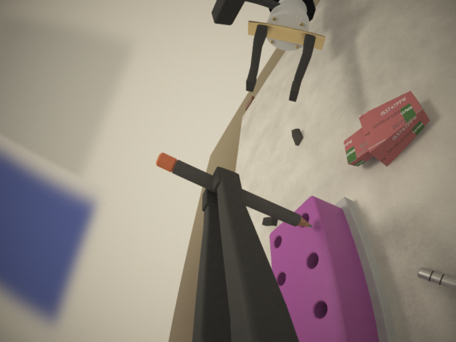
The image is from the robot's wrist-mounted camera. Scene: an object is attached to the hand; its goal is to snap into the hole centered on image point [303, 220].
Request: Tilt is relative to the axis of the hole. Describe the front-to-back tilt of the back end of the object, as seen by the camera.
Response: Leaning away from the camera
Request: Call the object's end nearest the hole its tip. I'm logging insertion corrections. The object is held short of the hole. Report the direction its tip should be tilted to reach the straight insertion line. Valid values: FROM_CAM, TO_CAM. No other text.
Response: FROM_CAM
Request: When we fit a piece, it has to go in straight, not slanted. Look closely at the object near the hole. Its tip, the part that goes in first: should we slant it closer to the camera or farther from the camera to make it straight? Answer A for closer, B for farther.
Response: B
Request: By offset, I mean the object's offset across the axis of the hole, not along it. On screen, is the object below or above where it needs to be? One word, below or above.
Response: below
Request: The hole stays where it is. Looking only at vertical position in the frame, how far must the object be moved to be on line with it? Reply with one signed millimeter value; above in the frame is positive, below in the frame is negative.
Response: +2.5 mm
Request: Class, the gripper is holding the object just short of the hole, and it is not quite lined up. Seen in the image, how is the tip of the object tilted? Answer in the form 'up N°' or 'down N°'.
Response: down 4°
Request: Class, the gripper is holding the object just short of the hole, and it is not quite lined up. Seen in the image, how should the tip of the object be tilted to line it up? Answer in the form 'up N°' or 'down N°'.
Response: up 4°
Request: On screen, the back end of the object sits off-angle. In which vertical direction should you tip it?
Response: Down
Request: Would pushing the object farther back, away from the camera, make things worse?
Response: No
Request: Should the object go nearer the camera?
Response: No
